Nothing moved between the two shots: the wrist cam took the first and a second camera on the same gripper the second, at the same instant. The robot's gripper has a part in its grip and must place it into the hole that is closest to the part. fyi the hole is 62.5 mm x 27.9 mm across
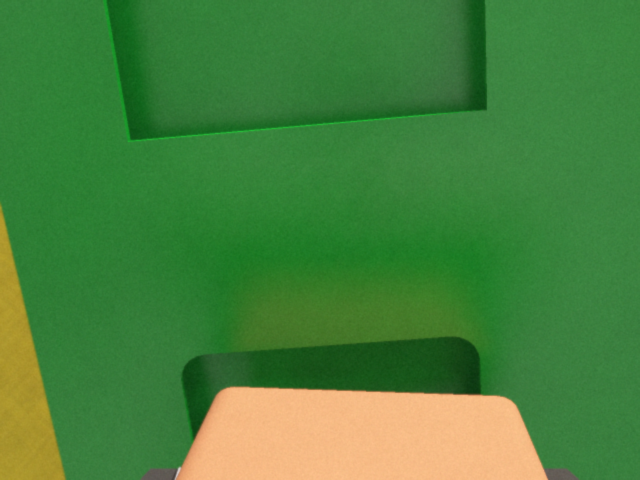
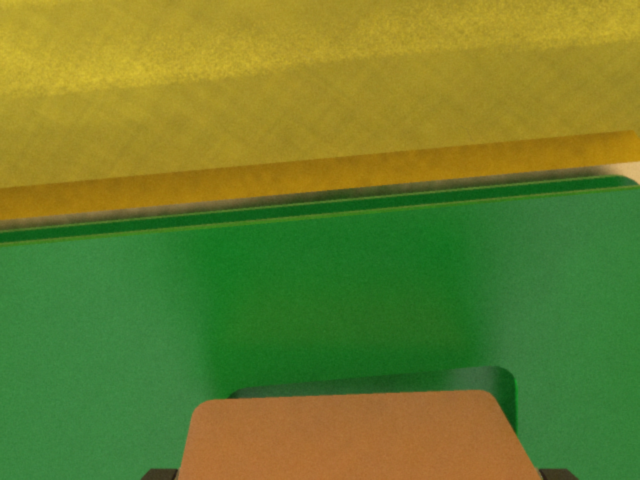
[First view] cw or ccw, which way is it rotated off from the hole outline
cw
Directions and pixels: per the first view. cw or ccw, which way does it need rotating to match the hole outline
ccw
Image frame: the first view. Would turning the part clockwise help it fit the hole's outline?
No.
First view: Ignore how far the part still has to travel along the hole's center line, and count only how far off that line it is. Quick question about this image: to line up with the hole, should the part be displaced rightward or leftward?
It should be displaced leftward.
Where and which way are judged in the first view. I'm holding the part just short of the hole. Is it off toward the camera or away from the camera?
It's off away from the camera.
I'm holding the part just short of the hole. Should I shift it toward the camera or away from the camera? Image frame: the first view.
I should shift it toward the camera.
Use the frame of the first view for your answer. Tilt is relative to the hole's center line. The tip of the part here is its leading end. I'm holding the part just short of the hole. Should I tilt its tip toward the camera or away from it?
Toward the camera.
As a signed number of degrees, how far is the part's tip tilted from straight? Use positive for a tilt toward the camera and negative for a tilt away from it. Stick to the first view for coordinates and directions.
-1.6°
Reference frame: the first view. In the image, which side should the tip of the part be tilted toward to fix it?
Left
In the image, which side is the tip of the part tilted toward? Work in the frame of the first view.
Right
